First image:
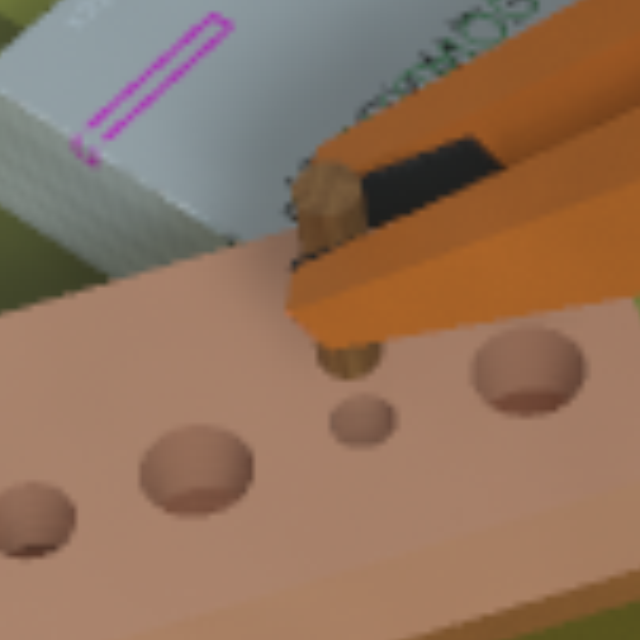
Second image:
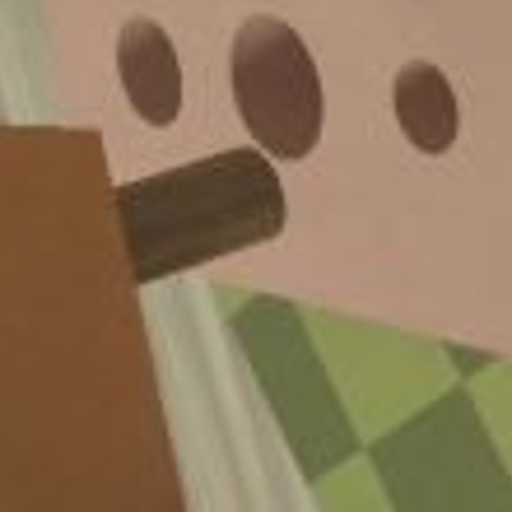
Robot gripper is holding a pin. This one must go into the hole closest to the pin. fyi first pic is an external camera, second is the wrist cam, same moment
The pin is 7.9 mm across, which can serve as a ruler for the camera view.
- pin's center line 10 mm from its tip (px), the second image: (152, 227)
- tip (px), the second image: (256, 192)
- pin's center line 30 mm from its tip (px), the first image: (327, 190)
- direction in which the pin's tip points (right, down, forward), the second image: [0.84, -0.27, 0.48]
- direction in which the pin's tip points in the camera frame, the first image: [0.10, 0.47, 0.87]
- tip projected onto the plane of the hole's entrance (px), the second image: (417, 141)
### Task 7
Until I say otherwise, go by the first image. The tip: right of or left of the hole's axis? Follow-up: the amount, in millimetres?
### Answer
left, 0.8 mm
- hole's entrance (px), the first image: (362, 420)
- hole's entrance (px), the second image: (425, 107)
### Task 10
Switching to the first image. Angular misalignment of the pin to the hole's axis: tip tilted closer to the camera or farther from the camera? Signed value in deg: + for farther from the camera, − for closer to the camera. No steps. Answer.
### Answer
2
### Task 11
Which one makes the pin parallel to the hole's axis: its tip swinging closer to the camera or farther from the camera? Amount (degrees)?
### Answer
closer, 2 deg
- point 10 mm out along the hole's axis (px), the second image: (331, 135)
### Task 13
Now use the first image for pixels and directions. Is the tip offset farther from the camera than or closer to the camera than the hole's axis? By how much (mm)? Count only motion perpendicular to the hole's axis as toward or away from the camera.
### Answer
closer, 3.4 mm
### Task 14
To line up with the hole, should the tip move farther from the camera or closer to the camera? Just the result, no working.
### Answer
farther
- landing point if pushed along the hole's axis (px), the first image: (358, 443)
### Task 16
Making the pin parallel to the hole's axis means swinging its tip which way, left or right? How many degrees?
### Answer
left, 1 deg
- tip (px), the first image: (349, 352)
